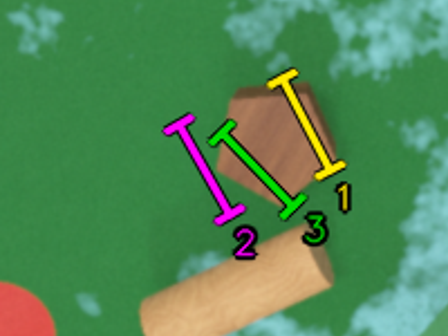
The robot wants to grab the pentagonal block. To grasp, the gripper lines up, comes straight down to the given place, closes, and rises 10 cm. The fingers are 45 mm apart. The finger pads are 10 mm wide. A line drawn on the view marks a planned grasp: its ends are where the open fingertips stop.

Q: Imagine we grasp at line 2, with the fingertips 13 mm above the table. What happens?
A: The fingers miss it, and close on air.
